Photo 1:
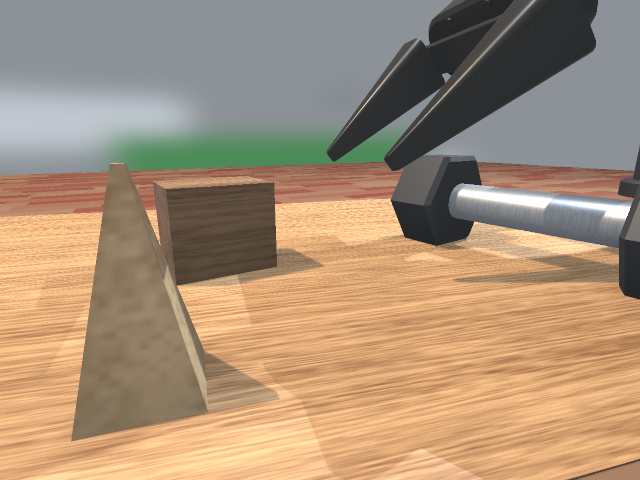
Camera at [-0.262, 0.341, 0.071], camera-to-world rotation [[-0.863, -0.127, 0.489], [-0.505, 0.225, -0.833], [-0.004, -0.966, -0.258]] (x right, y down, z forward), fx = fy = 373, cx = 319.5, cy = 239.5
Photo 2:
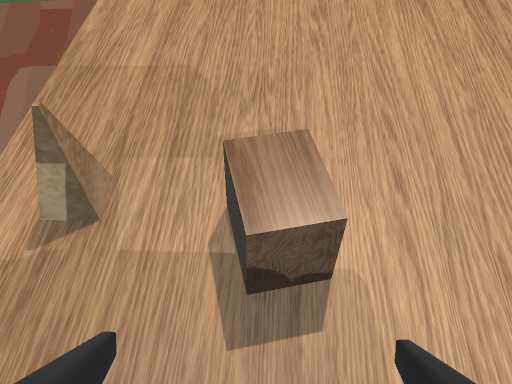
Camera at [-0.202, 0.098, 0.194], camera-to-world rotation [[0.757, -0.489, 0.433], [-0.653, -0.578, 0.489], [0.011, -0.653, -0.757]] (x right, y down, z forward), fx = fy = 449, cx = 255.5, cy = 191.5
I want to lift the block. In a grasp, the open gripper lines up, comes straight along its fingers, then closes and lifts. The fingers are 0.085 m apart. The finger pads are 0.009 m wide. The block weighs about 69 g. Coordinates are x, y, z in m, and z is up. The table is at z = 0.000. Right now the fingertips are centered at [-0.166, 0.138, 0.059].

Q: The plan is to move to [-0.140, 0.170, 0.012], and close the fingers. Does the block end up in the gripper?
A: No.
